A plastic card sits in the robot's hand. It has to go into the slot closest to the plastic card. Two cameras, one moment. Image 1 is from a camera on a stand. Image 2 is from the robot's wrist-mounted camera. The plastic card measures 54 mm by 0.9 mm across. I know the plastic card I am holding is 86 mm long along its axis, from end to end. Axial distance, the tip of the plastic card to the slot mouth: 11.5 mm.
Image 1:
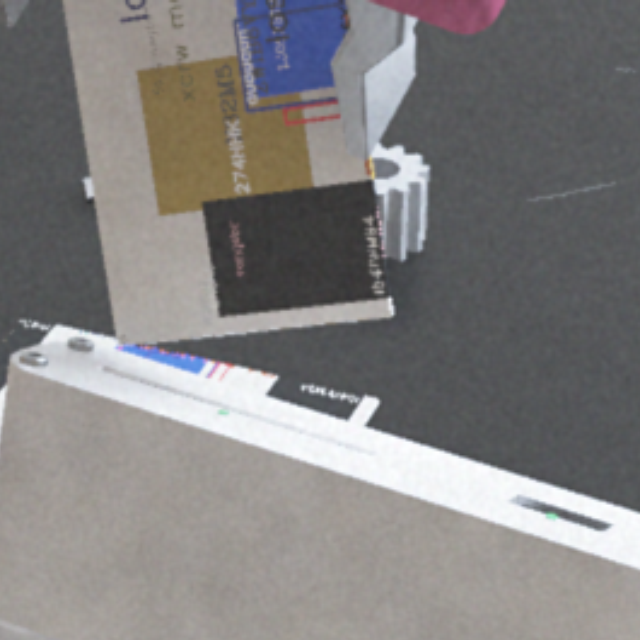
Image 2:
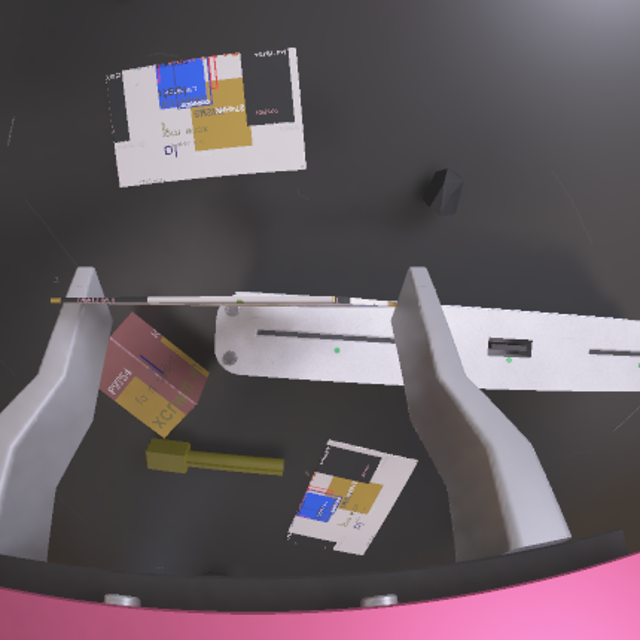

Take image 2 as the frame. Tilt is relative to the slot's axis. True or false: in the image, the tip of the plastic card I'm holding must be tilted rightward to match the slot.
False

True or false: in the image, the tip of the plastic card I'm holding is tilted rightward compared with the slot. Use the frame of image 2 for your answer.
True

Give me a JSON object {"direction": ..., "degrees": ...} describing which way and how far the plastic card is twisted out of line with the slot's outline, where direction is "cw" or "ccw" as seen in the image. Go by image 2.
{"direction": "ccw", "degrees": 3}

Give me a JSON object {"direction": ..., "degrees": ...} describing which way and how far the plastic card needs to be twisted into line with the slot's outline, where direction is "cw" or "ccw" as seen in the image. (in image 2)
{"direction": "cw", "degrees": 3}

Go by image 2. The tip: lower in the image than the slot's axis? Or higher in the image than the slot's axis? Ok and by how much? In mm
10.9 mm higher

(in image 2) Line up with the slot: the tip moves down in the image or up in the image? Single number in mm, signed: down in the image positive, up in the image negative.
10.9

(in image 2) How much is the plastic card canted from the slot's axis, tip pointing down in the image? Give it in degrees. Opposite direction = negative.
2

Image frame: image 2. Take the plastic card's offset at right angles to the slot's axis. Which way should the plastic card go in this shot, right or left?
It should go right.

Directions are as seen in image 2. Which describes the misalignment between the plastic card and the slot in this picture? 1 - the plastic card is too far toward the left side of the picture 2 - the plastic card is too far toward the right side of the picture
1

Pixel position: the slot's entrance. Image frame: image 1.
(234, 409)

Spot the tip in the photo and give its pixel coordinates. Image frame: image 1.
(252, 331)

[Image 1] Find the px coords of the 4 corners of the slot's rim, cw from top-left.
(101, 369), (106, 367), (371, 451), (367, 453)

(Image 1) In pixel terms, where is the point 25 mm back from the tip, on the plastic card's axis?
(231, 190)

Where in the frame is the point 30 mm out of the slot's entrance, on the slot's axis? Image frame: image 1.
(263, 244)

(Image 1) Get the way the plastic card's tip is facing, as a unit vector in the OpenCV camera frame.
[0.14, 0.96, 0.23]

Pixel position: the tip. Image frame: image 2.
(330, 305)

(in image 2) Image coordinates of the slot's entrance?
(338, 337)

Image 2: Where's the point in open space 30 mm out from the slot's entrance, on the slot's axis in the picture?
(346, 346)

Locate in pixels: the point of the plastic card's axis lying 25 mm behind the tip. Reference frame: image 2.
(302, 304)

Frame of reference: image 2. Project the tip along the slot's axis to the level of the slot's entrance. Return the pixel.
(328, 305)

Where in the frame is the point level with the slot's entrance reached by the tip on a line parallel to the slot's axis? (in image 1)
(242, 392)

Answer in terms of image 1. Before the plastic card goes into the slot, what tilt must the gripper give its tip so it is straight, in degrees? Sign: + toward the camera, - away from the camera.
-9°

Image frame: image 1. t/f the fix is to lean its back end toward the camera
true
